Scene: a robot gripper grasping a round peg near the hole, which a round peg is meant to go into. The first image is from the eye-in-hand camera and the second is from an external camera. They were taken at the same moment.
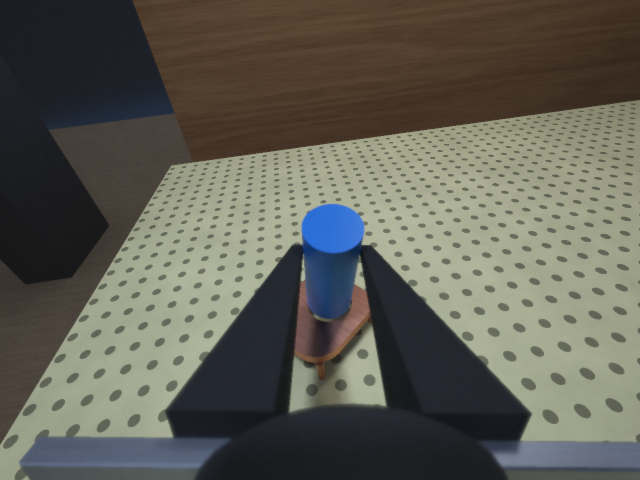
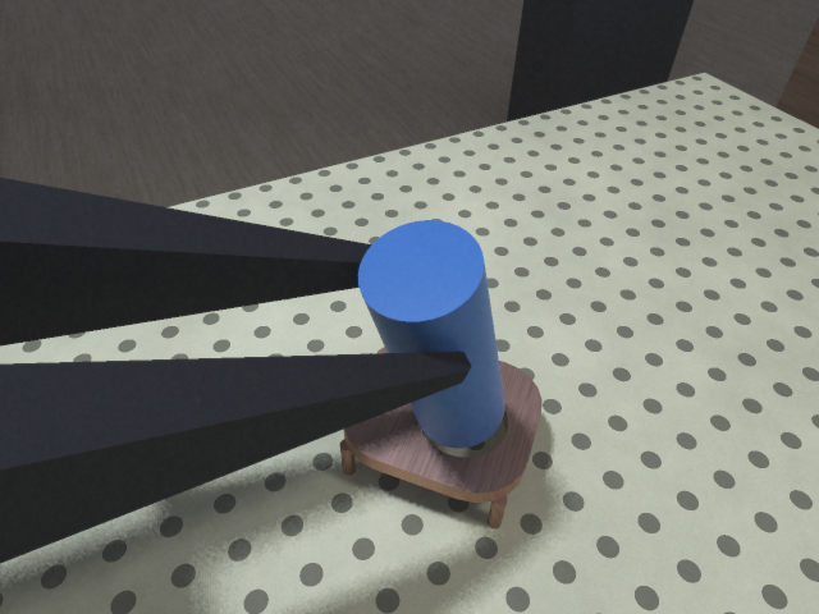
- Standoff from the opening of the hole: 0.87 cm
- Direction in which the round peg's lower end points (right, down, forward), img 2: [0.19, 0.56, 0.80]
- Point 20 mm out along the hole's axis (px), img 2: (468, 384)
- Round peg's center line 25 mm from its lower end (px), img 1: (329, 280)
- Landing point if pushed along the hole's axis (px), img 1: (329, 305)
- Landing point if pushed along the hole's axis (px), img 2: (458, 419)
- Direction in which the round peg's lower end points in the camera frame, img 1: [0.00, 0.60, 0.80]
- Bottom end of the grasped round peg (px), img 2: (459, 405)
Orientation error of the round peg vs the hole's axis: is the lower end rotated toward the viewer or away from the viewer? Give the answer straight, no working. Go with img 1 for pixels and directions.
Away
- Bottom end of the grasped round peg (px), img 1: (328, 297)
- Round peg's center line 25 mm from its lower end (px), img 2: (450, 371)
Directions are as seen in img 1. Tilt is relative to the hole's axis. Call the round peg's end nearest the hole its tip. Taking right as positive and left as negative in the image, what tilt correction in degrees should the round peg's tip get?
4°
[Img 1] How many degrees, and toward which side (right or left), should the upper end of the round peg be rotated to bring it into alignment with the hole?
4° to the left
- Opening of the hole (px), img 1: (329, 303)
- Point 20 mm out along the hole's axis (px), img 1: (327, 284)
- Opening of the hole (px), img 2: (463, 418)
